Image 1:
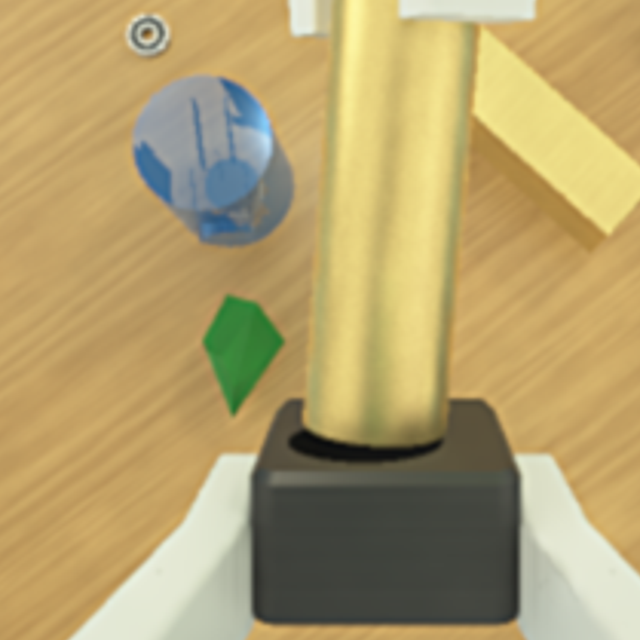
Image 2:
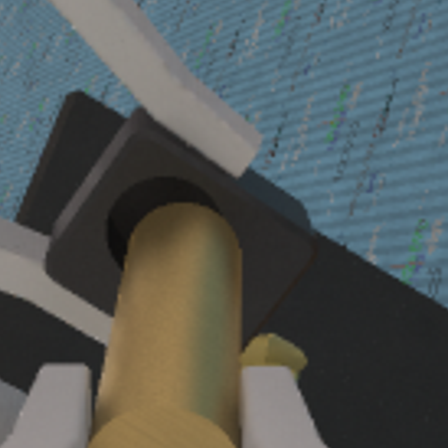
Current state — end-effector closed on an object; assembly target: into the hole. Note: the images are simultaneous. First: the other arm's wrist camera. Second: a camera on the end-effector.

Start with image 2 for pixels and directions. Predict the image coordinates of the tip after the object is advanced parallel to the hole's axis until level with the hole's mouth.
(183, 252)

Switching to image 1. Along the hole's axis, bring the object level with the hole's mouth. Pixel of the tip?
(374, 430)

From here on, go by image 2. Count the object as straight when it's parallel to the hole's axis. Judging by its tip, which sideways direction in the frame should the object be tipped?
Left

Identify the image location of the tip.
(183, 254)

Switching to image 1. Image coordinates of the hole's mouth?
(365, 440)

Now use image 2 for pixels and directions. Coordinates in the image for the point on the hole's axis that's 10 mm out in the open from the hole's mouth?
(164, 250)

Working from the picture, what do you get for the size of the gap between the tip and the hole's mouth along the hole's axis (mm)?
1.0 mm

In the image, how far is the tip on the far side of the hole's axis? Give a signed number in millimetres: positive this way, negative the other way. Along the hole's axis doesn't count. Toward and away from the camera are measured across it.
4.3

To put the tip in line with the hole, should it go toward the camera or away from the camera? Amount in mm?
Toward, 4.3 mm

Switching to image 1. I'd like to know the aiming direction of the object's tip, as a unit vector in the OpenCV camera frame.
[-0.08, 0.99, 0.14]

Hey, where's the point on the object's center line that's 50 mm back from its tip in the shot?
(399, 102)

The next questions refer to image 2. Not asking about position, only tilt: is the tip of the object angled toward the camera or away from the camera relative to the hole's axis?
Toward

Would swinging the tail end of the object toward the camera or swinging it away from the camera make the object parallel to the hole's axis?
Toward

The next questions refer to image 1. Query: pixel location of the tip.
(374, 424)

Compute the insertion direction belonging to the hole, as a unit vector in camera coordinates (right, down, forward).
[0.00, 0.99, 0.13]

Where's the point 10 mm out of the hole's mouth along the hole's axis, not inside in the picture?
(365, 375)

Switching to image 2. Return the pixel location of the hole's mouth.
(164, 232)

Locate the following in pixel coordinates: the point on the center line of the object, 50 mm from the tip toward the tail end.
(171, 384)

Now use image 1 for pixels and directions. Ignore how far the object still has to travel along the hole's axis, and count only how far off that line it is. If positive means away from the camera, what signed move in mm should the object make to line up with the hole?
-5.6 mm

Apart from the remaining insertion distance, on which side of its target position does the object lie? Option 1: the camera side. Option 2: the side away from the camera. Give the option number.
2
